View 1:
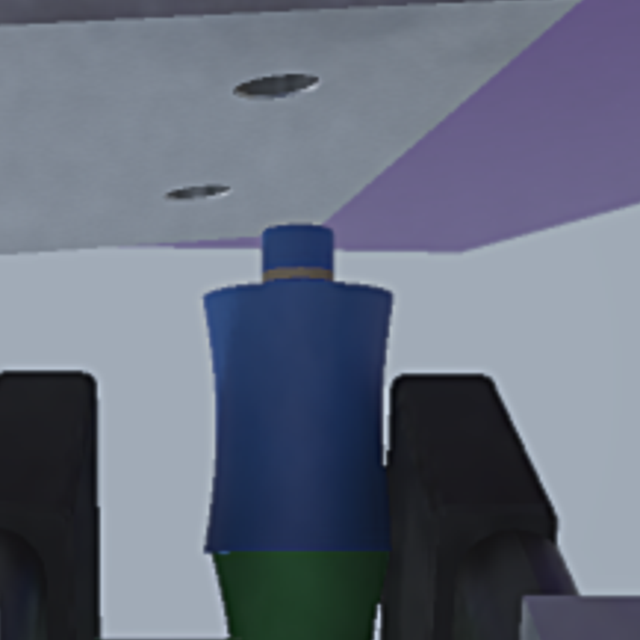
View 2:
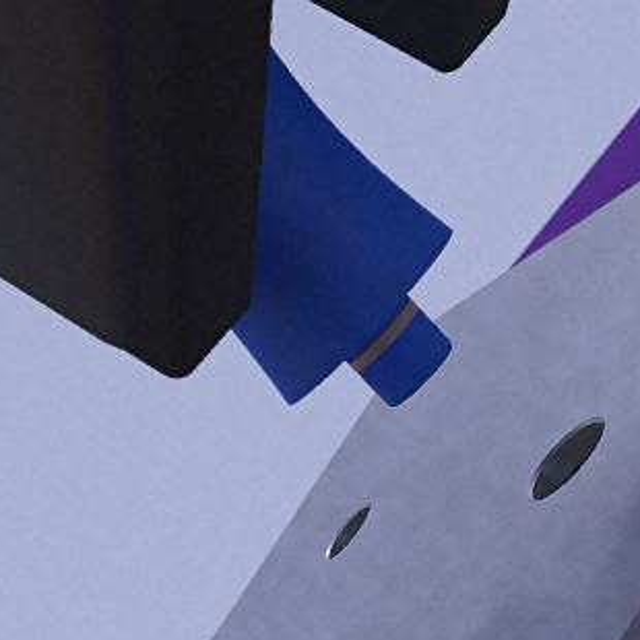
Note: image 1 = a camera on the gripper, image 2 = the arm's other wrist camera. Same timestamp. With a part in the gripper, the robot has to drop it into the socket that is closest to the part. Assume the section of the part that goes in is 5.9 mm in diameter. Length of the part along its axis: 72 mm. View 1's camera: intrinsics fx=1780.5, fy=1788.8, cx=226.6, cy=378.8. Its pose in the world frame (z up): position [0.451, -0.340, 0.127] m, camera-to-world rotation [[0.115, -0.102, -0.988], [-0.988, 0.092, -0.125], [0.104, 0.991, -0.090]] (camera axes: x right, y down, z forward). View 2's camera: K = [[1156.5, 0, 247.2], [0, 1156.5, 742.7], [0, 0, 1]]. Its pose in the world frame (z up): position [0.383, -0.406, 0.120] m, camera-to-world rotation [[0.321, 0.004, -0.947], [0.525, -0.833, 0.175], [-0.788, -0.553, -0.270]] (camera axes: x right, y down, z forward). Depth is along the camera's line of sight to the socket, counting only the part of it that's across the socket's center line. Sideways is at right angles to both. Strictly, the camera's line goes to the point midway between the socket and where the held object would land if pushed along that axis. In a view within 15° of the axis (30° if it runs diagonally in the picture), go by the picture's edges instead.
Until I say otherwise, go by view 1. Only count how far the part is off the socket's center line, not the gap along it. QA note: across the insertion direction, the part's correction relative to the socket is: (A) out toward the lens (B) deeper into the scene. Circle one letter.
A

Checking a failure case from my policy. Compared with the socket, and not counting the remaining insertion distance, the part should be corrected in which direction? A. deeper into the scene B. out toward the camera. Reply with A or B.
B

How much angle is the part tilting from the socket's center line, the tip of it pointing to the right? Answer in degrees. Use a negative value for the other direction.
6

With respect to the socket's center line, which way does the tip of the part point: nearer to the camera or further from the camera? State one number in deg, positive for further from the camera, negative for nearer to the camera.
2

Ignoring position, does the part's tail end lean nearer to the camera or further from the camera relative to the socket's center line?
Nearer
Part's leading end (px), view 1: [297, 231]
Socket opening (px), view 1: [277, 87]
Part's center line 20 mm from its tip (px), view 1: [299, 481]
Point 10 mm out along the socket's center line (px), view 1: [291, 211]
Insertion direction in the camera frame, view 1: [-0.10, -0.99, 0.09]
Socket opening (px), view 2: [564, 459]
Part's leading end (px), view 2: [421, 376]
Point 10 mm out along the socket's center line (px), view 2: [458, 366]
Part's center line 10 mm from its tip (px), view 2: [318, 268]
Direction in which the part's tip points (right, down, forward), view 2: [0.73, 0.64, 0.26]
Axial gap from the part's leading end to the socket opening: 11.2 mm
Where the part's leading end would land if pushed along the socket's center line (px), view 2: [538, 476]
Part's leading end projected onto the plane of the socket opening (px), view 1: [282, 94]
